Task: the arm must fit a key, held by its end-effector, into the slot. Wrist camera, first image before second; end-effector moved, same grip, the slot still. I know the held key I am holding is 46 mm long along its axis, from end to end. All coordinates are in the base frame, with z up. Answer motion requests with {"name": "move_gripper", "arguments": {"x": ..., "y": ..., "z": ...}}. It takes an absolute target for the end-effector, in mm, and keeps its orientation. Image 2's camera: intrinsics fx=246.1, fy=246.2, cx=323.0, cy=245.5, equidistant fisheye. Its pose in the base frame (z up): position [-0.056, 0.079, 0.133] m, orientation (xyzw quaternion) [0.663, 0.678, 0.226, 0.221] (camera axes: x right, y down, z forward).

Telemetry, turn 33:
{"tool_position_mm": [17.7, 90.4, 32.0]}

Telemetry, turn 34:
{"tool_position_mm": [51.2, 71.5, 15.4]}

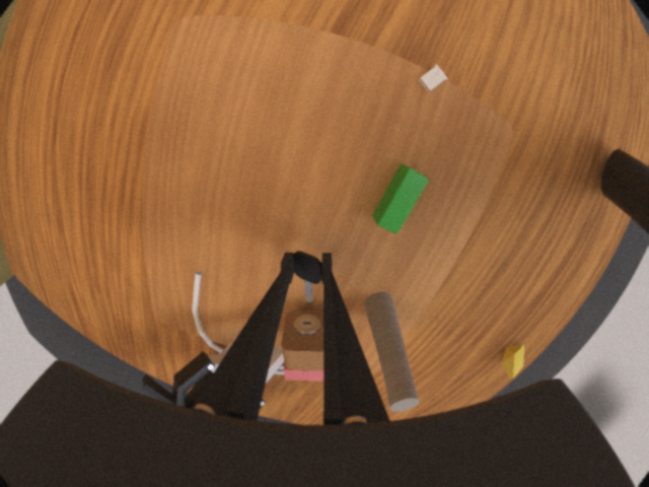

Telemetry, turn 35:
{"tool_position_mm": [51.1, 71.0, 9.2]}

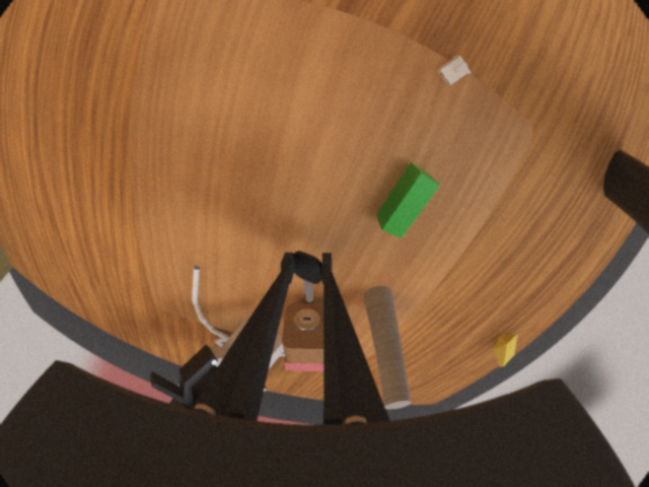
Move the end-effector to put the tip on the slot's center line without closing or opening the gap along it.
{"name": "move_gripper", "arguments": {"x": 51.1, "y": 68.5, "z": 6.1}}
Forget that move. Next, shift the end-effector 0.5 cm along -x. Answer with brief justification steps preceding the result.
Now at [51.1, 71.0, 9.2]
Move by [-5.0, 0.0, 0.0]
x: 51.1 - 5.0 = 46.1
y: 71.0 + 0.0 = 71.0
z: 9.2 + 0.0 = 9.2
Answer: {"name": "move_gripper", "arguments": {"x": 46.1, "y": 71.0, "z": 9.2}}
